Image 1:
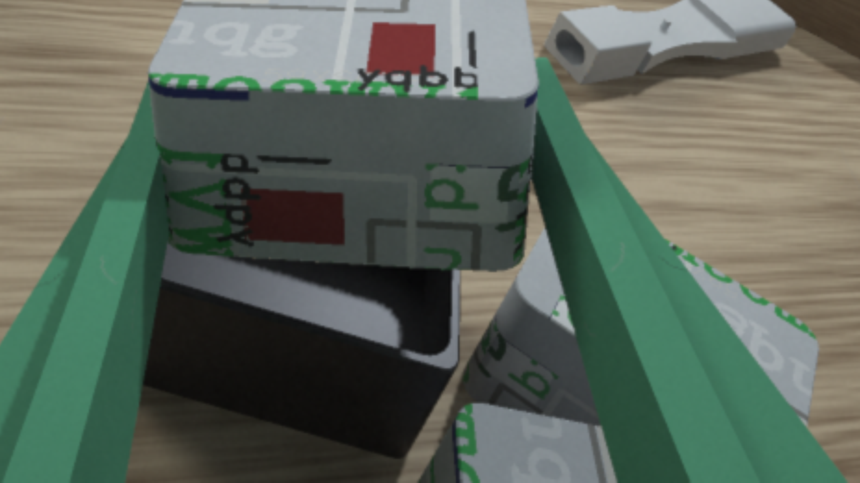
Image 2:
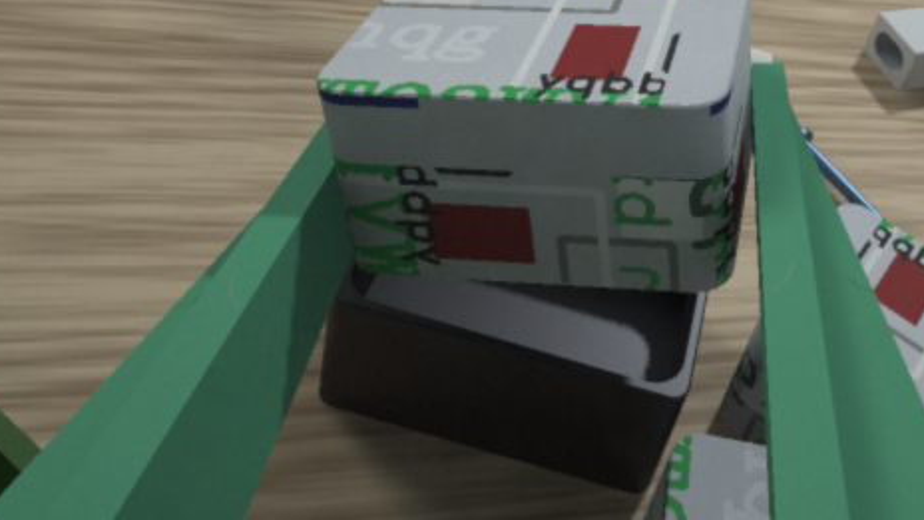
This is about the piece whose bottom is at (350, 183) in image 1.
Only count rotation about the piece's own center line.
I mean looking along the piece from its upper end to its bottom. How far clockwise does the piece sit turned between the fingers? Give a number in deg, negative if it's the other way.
7
